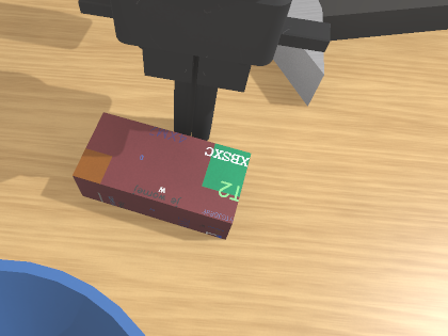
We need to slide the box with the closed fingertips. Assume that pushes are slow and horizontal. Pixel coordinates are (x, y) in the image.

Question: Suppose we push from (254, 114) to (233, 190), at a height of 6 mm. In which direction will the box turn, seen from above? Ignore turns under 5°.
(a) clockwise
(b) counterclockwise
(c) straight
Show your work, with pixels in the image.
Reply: In the image, it goes mostly down.
The center of mass is at (163, 175). Projected to the push's height, it's at (164, 180).
The push's line passes right of the center of mass.
Pushing down, right of the center of mass, turns it clockwise.
Answer: a
